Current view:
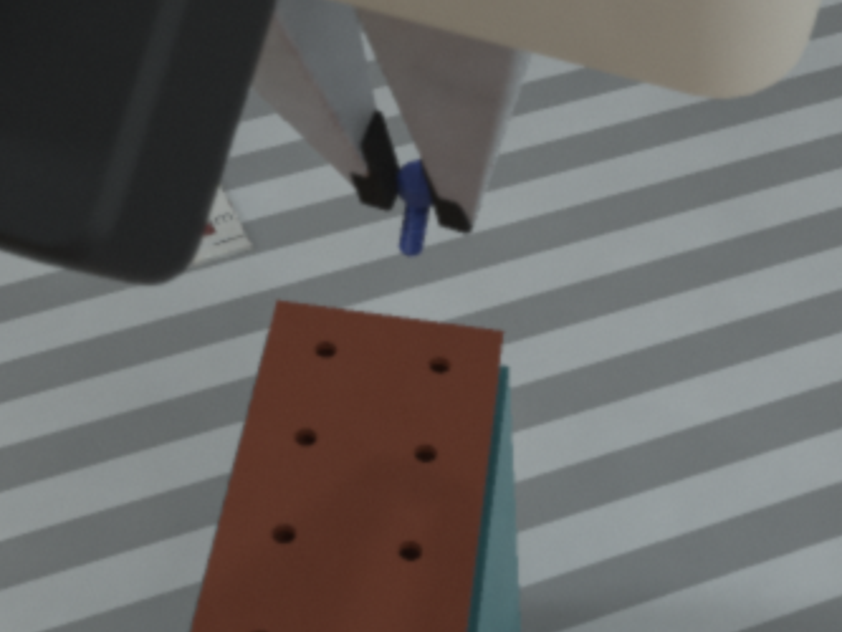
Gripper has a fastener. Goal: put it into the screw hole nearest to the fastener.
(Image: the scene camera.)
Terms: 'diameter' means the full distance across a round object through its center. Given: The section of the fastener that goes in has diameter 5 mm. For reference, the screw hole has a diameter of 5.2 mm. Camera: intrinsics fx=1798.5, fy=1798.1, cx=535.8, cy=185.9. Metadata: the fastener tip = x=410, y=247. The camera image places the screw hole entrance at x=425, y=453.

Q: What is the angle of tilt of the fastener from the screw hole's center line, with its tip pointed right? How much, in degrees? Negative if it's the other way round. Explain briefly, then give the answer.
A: Tip at x=410, y=247
20 mm back along its center line: x=422, y=181
If it were straight, that would be at x=417, y=173
The difference has a component of 5.1 px right
At about 5.2 px/mm, that's 5.1 / 5.2 = 1.0 mm
Its rear end leans asin(1.0 / 20) = 3° that way, so its tip points left
Final answer: -3
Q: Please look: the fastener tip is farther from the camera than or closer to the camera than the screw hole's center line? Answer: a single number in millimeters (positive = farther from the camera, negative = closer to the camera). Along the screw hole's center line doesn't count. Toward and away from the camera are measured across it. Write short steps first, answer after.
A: Tip at x=410, y=247, screw hole at x=425, y=453
Gap along the axis ≈ 59.3 mm
Pushed straight in, it lands at x=392, y=439
Its miss has a component of 10.1 px farther from the camera
Scale that way ≈ 3.49 px/mm
Offset = 10.1 / 3.49 = 2.9 mm
Final answer: 2.9
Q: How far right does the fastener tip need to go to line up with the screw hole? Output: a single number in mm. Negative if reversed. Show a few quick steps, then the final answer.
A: Tip at x=410, y=247, screw hole at x=425, y=453
Gap along the axis ≈ 59.3 mm
Pushed straight in, it lands at x=392, y=439
Its miss has a component of 34.8 px left
Scale that way ≈ 4.52 px/mm
Offset = 34.8 / 4.52 = 7.7 mm
Final answer: 7.7
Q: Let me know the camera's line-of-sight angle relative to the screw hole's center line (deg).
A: 40
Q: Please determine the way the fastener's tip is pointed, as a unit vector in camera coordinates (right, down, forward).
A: [-0.16, 0.67, 0.73]
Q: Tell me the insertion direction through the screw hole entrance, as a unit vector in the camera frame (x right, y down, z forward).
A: [-0.12, 0.74, 0.66]
